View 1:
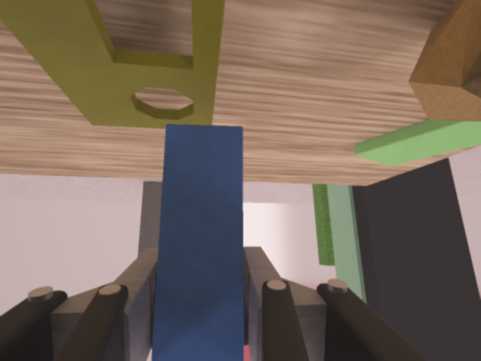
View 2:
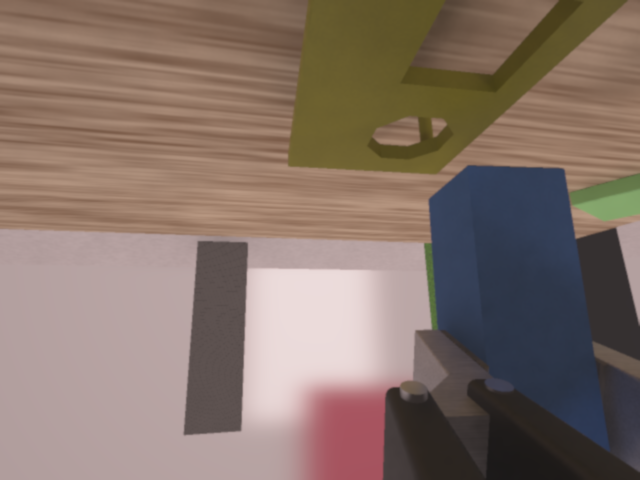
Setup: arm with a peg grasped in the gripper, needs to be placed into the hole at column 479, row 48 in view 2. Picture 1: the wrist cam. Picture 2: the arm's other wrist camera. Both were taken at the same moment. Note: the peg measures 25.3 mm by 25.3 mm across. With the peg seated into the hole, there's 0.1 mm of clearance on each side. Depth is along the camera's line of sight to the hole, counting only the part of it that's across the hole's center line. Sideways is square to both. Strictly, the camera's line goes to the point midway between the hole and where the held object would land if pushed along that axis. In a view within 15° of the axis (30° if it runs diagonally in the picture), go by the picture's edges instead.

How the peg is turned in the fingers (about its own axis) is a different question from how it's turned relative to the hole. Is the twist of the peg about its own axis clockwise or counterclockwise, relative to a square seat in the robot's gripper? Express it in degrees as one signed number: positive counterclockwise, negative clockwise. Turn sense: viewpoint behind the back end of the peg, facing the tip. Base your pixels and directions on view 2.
0

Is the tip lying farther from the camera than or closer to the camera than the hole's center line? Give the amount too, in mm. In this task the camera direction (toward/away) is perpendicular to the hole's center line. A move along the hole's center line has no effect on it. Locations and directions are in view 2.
Farther, 32.9 mm

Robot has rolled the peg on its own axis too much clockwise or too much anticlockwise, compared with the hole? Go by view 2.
anticlockwise

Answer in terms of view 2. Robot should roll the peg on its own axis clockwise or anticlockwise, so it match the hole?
clockwise

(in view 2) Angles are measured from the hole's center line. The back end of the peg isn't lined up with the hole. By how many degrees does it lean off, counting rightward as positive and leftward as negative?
-2°

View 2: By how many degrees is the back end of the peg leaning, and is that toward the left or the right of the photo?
2°, toward the left.

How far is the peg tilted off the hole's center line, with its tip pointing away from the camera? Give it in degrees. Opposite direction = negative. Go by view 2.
-2

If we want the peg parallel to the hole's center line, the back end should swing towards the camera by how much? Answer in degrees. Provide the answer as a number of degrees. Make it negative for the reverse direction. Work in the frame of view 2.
2
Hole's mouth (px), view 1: (146, 36)
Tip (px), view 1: (206, 138)
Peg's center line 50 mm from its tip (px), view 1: (203, 278)
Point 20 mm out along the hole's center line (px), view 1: (141, 99)
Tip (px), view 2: (488, 184)
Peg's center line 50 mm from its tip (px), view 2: (508, 369)
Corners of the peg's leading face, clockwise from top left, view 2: (430, 197), (468, 164), (560, 167), (504, 198)
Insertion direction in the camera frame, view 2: [-0.02, -0.97, 0.25]
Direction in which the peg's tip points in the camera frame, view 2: [0.00, -0.98, 0.21]
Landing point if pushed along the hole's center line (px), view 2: (479, 126)
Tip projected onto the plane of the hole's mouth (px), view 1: (207, 95)

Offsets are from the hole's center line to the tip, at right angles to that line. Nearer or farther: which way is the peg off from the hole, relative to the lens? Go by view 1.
Farther

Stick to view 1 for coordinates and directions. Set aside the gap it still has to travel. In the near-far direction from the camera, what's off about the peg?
It's too far from the camera.
